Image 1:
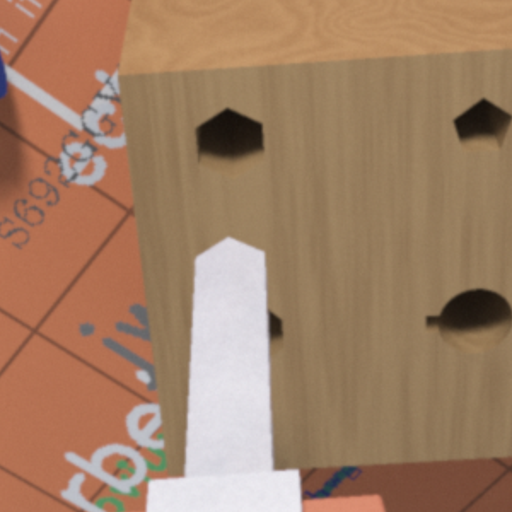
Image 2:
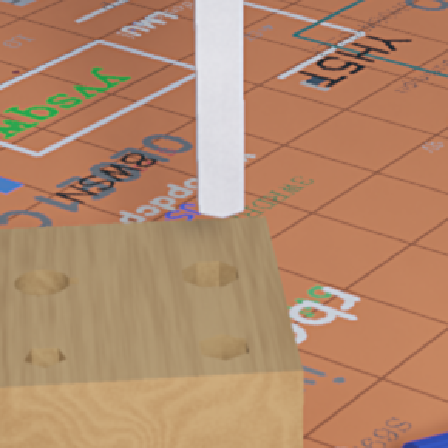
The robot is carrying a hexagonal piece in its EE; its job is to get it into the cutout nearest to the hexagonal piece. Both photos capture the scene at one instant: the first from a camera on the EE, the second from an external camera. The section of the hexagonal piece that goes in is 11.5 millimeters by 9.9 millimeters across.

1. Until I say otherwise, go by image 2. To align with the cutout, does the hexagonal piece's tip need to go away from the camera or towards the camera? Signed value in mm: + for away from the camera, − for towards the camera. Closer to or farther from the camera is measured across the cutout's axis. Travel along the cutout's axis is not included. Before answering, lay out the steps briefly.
Image 2: leading end at (220, 208), cutout at (223, 347)
Image 1: leading end at (231, 269), cutout at (230, 144)
Let g be the gap along the axis, d the offset away from image 2's camera, and s the offset to the right in image 2
s ≈ -0.4 mm
In image 2 it looks 31.3 mm out along the axis: 0.87 g + 0.49 d = 31.3
In image 1 it looks 17.9 mm out along the axis: 0.4 g + 0.92 d = 17.9
Solving: g = 33.1 mm, d = 5.1 mm
=> -5.1

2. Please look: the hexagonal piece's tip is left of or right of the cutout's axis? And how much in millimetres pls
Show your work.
Leading end at (220, 208), cutout at (223, 347)
Gap along the axis ≈ 33.1 mm
Pushed straight in, it lands at (221, 336)
Its miss has a component of 1.8 px left
Scale that way ≈ 4.3 px/mm
Offset = 1.8 / 4.3 = 0.4 mm
=> 0.4 mm left

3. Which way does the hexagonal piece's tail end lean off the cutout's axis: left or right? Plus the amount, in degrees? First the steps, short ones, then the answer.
Leading end at (220, 208)
30 mm back along its center line: (218, 86)
If it were straight, that would be at (218, 86)
The difference has a component of 0.0 px right
At about 4.55 px/mm, that's 0.0 / 4.55 = 0.0 mm
Its tail end leans asin(0.0 / 30) = 0° that way
=> 0 deg
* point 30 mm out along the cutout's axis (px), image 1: (229, 228)
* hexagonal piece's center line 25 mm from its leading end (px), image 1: (231, 362)
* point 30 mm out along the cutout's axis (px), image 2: (222, 231)
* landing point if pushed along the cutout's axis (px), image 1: (232, 172)

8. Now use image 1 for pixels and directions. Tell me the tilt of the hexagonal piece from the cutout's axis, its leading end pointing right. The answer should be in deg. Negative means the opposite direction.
0
